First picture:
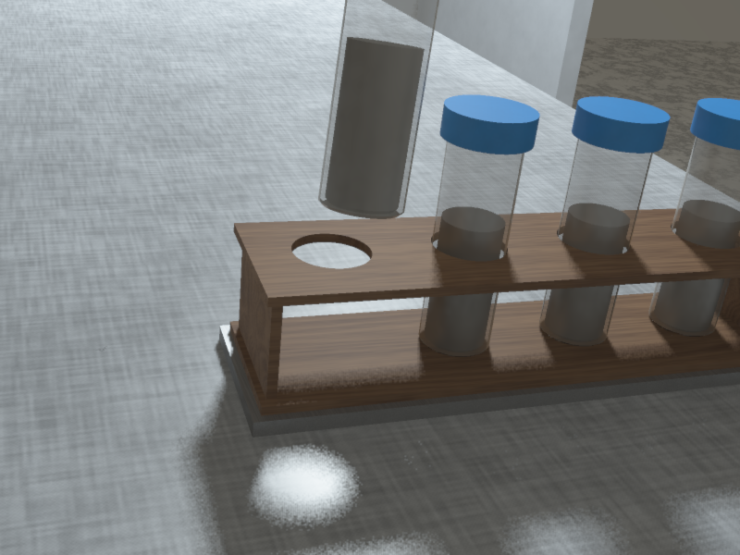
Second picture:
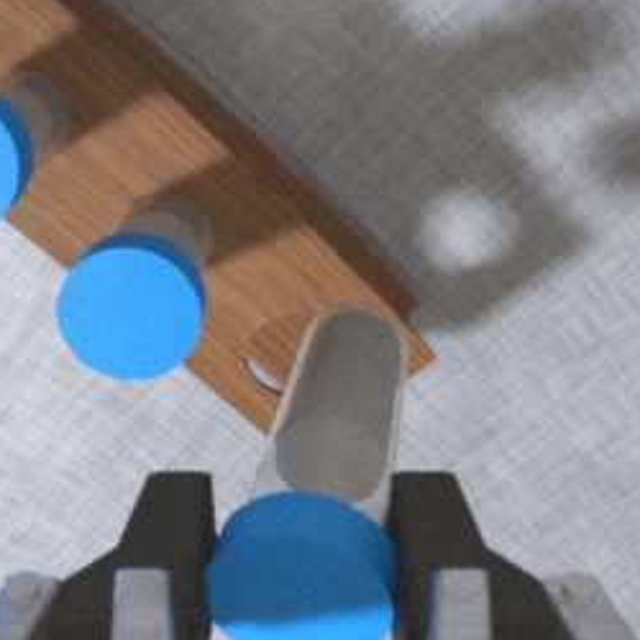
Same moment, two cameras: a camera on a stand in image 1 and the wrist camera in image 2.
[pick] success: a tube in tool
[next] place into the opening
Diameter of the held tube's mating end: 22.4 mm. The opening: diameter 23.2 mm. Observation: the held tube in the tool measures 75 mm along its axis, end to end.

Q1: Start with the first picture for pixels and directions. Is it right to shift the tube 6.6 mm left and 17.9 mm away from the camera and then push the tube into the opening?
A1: No. Tilt the tube's tail end 3° left and 9° toward the camera, pivoting on its tip. Then make that move, and slide it straight in.
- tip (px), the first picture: (360, 208)
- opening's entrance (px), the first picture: (331, 250)
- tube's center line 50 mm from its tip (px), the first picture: (391, 7)
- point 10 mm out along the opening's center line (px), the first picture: (334, 218)
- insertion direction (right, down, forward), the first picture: [-0.10, 0.89, 0.44]
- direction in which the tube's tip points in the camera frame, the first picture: [-0.15, 0.95, 0.29]
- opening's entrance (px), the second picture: (293, 357)
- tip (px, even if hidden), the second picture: (356, 347)
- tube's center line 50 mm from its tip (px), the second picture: (322, 493)
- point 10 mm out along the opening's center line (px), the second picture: (293, 377)
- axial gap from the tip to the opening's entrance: 21.0 mm
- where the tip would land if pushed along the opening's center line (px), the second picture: (351, 307)
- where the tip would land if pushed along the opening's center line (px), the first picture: (353, 280)
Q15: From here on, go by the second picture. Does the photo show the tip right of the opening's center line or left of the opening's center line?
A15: right
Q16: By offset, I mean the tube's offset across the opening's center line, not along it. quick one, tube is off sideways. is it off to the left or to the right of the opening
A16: to the right
